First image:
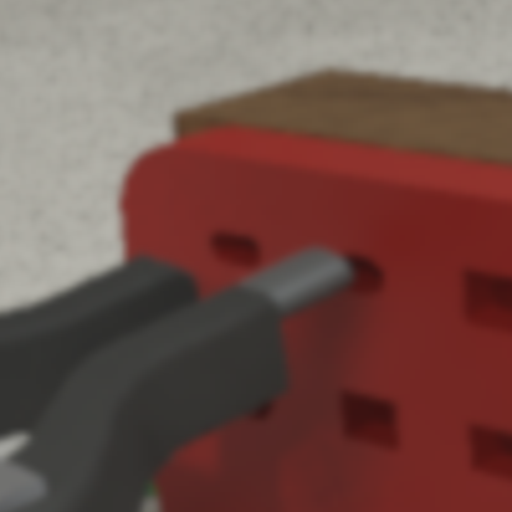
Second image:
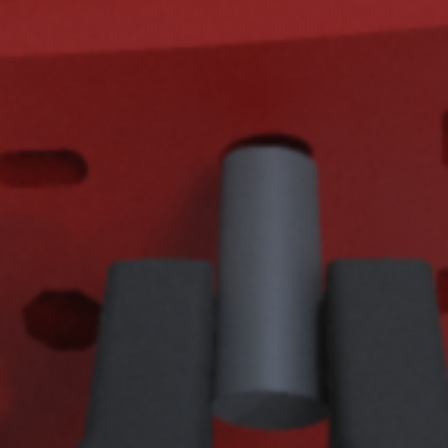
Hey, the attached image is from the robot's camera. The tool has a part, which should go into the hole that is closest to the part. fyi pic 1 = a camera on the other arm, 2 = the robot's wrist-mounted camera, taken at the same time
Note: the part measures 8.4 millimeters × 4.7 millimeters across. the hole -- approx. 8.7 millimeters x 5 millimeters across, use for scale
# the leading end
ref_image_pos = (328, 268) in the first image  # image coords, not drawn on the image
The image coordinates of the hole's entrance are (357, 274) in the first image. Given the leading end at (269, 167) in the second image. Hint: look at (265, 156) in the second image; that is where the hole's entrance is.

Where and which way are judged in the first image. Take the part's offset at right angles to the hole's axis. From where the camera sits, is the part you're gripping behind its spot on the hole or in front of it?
In front
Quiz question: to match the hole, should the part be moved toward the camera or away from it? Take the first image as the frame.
Away from it
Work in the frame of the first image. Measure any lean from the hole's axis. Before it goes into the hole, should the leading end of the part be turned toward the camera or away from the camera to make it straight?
away
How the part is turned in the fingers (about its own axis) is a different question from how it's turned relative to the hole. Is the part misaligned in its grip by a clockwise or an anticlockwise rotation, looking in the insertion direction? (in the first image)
Clockwise
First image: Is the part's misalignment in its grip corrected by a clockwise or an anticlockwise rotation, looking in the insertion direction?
Anticlockwise
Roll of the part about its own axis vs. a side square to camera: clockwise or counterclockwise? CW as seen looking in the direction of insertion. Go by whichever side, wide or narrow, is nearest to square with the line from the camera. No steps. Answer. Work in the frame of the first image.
Clockwise
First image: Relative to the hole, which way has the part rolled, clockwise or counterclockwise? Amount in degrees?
Clockwise, 9 degrees
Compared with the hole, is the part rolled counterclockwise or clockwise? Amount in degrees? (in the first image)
Clockwise, 9 degrees
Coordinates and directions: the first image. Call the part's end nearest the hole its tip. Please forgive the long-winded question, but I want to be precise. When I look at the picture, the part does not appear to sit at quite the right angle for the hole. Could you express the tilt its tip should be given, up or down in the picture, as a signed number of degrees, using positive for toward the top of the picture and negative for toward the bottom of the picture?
-4°
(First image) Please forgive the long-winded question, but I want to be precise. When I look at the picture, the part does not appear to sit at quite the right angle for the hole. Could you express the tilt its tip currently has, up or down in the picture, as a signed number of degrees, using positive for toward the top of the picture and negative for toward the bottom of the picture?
+4°
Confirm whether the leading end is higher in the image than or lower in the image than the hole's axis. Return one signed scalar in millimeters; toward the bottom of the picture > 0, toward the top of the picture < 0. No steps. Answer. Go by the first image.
-2.0
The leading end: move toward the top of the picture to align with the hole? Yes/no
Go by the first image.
No
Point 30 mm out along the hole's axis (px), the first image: (177, 346)
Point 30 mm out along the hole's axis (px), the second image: (295, 379)
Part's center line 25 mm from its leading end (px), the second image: (270, 385)
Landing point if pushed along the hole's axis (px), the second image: (265, 136)
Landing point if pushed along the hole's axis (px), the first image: (356, 256)
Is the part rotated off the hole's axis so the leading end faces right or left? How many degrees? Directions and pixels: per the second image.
Right, 5 degrees
